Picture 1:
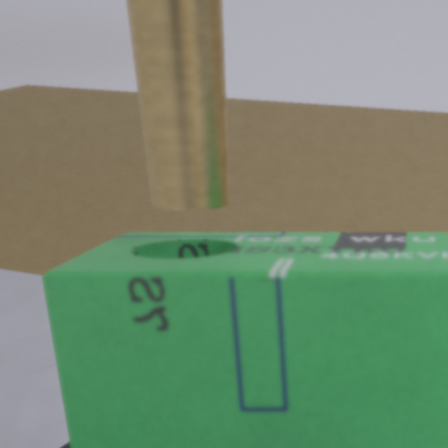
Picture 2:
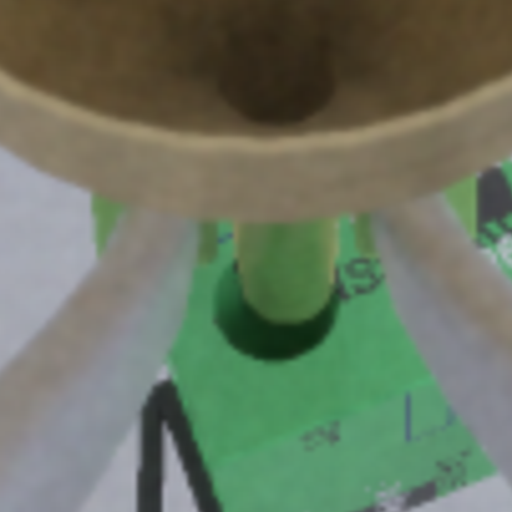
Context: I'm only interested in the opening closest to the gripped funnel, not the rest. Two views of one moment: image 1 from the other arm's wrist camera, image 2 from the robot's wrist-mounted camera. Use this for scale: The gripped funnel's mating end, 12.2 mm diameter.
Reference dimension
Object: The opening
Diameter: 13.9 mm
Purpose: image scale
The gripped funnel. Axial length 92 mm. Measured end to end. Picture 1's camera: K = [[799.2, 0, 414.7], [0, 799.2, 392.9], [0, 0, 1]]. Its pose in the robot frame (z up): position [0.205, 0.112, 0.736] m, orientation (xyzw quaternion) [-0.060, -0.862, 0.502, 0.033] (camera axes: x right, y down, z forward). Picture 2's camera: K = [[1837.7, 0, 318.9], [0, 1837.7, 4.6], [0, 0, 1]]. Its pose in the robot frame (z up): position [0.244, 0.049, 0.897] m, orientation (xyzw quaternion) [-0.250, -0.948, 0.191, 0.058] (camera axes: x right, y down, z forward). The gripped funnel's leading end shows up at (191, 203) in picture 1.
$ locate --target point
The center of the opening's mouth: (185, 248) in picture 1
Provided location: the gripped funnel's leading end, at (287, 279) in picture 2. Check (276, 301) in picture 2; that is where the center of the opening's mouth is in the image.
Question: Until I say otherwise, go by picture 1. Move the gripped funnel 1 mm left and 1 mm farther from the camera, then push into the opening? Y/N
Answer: No. Swing the gripped funnel's rear end 2.5° farther from the camera, pivoting on its leading end. Then make that move, and slide it straight in.
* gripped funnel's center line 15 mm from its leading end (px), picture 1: (181, 79)
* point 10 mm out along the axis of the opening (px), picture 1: (177, 170)
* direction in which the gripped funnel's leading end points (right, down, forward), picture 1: [-0.03, 0.92, 0.39]
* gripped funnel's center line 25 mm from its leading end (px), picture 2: (283, 182)
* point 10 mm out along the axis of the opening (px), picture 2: (270, 265)
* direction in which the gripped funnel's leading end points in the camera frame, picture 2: [0.00, 0.50, 0.87]
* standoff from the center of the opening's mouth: 6 mm
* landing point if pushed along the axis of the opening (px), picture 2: (290, 300)
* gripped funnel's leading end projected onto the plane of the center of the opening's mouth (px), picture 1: (195, 249)
